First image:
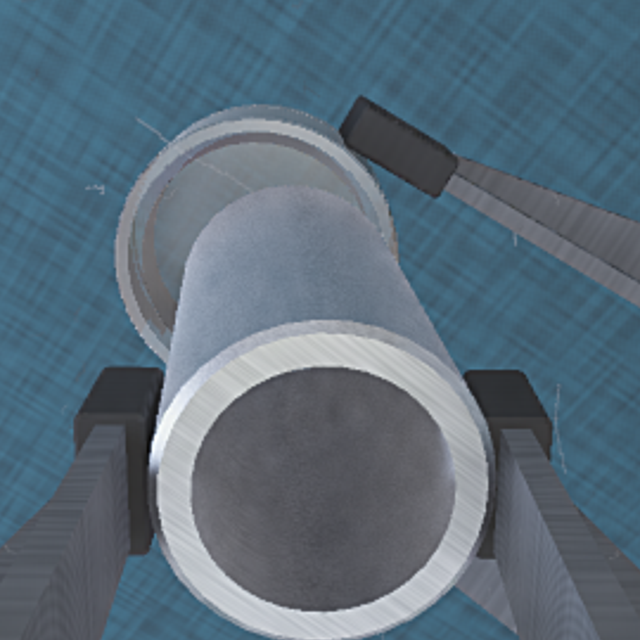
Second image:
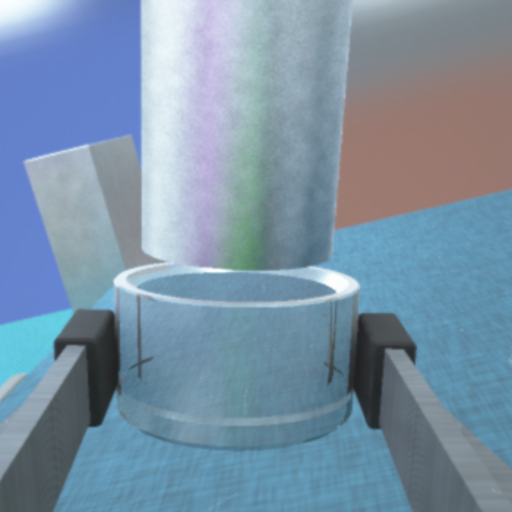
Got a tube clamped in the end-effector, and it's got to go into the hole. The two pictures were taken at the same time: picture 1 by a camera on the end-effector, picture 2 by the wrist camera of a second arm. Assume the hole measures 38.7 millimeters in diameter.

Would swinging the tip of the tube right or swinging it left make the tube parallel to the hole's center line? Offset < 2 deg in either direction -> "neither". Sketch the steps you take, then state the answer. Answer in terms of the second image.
Tip at (237, 249)
30 mm back along its center line: (244, 74)
If it were straight, that would be at (240, 74)
The difference has a component of 3.6 px right
At about 5.86 px/mm, that's 3.6 / 5.86 = 0.6 mm
Its tail end leans asin(0.6 / 30) = 1° that way, so its tip points left
So: neither

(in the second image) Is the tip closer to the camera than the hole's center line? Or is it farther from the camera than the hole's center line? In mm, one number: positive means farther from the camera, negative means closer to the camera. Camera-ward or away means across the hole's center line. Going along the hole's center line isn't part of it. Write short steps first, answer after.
Tip at (237, 249), hole at (237, 279)
Gap along the axis ≈ 6.7 mm
Pushed straight in, it lands at (236, 285)
Its miss has a component of 6.5 px closer to the camera
Scale that way ≈ 0.98 px/mm
Offset = 6.5 / 0.98 = 6.6 mm
So: -6.6

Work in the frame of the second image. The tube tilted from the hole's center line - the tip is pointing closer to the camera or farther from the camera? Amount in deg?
3 deg farther

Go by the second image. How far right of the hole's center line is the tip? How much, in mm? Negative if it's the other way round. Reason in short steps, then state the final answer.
Tip at (237, 249), hole at (237, 279)
Gap along the axis ≈ 6.7 mm
Pushed straight in, it lands at (236, 285)
Its miss has a component of 1.1 px left
Scale that way ≈ 5.29 px/mm
Offset = 1.1 / 5.29 = 0.2 mm
So: -0.2

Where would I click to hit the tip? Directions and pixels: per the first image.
(290, 293)

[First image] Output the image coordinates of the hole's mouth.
(256, 262)

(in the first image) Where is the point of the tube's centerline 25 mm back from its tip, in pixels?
(297, 334)

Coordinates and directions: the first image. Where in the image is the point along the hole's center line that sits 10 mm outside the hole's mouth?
(253, 275)

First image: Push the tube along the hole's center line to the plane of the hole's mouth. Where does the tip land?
(291, 284)

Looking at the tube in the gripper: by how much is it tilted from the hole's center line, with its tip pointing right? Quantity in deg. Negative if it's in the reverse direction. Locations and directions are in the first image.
-3

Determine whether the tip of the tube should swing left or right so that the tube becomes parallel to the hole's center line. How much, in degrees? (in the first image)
3 deg right
